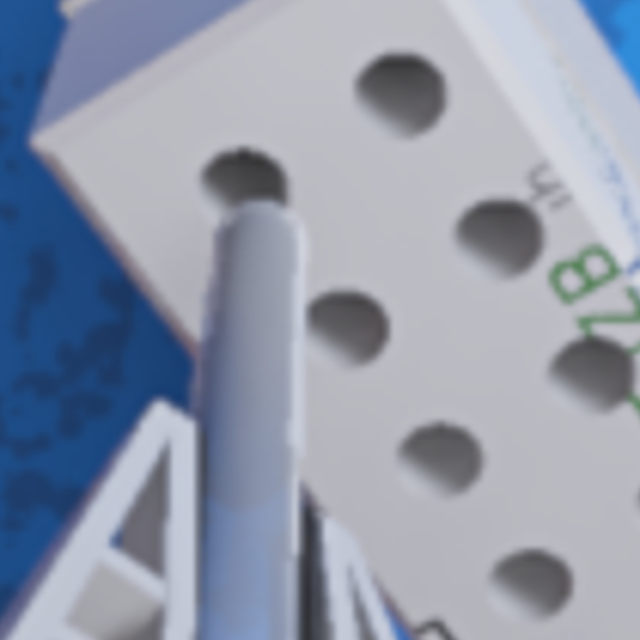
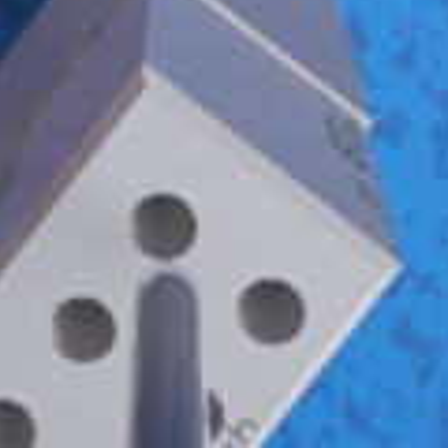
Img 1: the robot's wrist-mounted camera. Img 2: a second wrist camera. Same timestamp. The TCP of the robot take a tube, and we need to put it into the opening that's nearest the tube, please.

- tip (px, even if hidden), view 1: (260,239)
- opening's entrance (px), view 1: (243,191)
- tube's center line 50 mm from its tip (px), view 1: (235,539)
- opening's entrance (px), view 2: (163,226)
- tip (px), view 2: (169,294)
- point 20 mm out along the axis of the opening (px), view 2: (158,322)
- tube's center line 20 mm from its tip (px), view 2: (167,405)
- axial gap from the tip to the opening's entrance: 12 mm
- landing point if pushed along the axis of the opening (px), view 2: (171,239)
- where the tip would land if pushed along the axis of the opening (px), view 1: (263,186)
